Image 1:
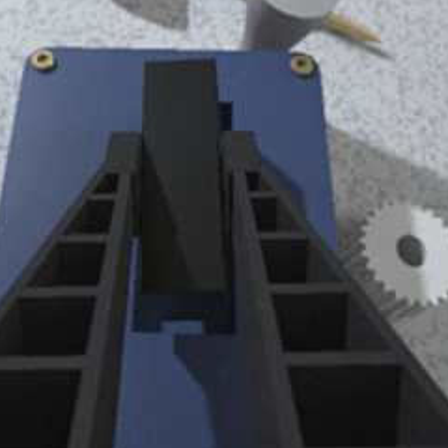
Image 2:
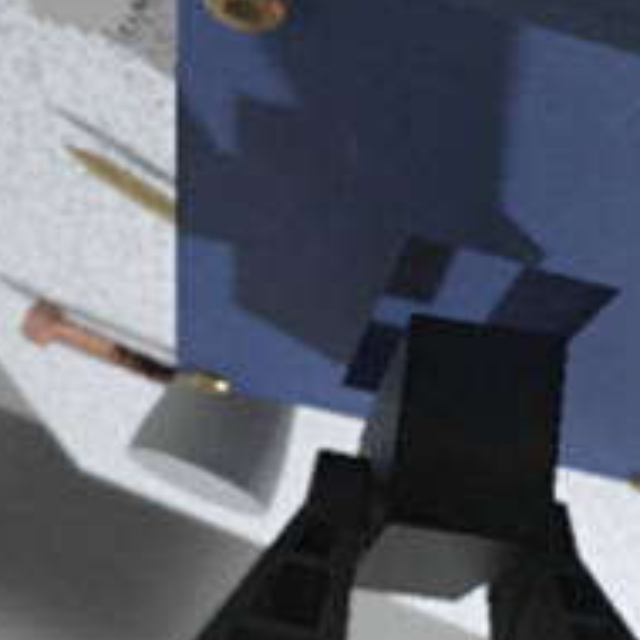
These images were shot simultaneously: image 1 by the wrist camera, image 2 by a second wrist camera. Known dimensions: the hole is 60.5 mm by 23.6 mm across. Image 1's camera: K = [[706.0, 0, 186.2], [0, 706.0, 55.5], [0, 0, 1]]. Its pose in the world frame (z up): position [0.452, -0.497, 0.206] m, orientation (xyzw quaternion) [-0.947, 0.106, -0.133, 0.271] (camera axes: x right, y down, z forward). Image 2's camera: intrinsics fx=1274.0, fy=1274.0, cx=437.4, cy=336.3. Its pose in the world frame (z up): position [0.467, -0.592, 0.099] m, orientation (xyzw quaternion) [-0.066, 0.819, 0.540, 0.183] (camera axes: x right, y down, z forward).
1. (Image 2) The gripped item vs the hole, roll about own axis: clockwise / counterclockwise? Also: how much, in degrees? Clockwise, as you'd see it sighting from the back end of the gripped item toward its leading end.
2° counterclockwise
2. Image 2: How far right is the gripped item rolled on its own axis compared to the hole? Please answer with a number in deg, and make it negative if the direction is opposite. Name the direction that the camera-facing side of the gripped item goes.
-2
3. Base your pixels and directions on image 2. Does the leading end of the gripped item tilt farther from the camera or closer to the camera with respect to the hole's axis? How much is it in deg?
1° closer
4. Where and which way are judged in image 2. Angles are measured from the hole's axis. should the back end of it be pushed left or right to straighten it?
left
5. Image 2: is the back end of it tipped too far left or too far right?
right
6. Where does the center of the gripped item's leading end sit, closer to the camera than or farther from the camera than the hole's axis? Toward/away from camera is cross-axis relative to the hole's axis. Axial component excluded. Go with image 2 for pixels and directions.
closer
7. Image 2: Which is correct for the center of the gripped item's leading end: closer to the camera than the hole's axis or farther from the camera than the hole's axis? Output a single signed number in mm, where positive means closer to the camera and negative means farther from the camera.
2.4
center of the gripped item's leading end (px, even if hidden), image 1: (188, 204)
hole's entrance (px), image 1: (186, 206)
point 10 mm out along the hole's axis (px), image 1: (187, 190)
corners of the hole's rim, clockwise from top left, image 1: (146, 99), (232, 101), (236, 335), (131, 332)
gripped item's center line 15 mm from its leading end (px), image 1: (183, 178)
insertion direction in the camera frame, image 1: [0.00, 0.56, 0.83]
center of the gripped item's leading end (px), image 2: (448, 390)
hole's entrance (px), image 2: (457, 345)
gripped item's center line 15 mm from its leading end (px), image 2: (435, 509)
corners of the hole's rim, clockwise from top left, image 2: (409, 235), (622, 289), (491, 421), (339, 385)
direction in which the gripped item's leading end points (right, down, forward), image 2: [0.11, -0.94, 0.32]
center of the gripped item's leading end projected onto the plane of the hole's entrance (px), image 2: (458, 339)
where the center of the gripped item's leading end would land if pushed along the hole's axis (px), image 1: (188, 215)
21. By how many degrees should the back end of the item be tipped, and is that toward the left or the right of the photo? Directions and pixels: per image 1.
4°, toward the right.
